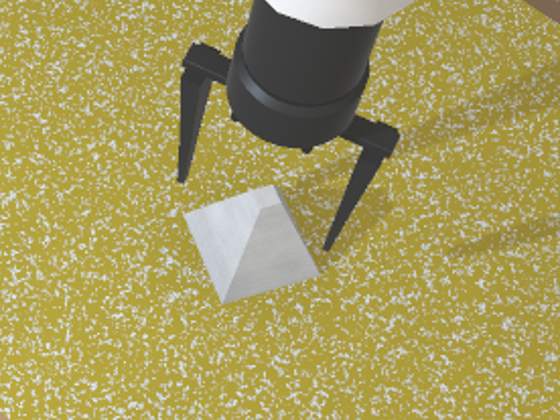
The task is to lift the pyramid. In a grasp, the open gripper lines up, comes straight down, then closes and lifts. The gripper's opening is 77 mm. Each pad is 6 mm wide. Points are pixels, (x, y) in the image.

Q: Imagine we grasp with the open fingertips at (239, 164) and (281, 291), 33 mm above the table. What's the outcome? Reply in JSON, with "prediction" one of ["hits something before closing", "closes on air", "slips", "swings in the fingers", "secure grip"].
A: {"prediction": "secure grip"}
